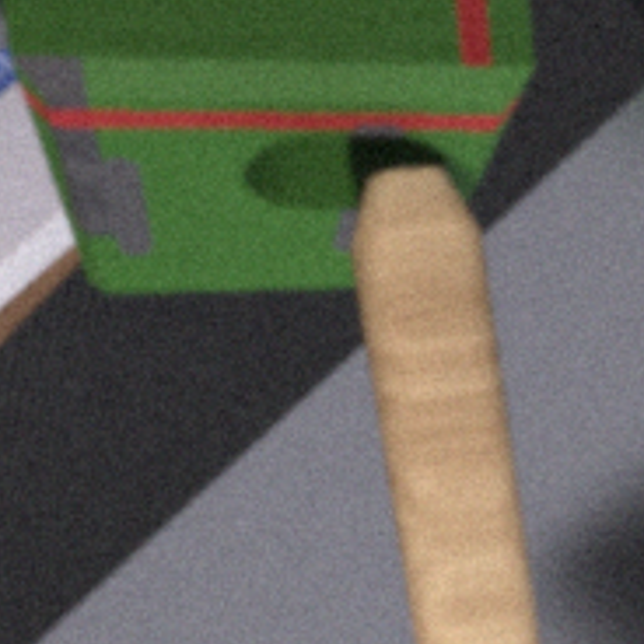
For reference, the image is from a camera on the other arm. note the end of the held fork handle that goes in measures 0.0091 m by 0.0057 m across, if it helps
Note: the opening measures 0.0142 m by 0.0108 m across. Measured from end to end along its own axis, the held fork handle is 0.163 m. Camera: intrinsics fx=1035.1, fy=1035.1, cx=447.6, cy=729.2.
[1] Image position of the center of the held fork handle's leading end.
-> [406, 178]
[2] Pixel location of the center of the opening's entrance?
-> [346, 174]
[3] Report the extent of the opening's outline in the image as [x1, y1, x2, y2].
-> [244, 134, 447, 209]
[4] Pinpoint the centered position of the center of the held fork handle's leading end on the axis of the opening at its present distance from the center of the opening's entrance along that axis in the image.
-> [349, 206]
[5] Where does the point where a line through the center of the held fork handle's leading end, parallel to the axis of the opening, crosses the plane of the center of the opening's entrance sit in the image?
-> [403, 145]
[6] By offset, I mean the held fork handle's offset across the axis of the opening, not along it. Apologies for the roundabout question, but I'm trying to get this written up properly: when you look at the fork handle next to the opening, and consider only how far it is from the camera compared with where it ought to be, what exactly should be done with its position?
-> Move it farther from the camera
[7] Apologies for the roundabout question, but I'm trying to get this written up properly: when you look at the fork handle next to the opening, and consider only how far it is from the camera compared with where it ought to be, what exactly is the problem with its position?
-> It's too close to the camera
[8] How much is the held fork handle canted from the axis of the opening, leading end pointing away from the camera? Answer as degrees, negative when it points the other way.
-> -7
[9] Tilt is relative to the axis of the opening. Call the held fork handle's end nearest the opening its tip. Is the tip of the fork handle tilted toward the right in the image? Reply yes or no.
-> no
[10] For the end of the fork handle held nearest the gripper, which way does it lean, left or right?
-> right
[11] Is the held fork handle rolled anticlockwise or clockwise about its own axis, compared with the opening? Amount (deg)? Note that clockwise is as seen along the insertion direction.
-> 4° clockwise
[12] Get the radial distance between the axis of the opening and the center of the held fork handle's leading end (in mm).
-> 5.2
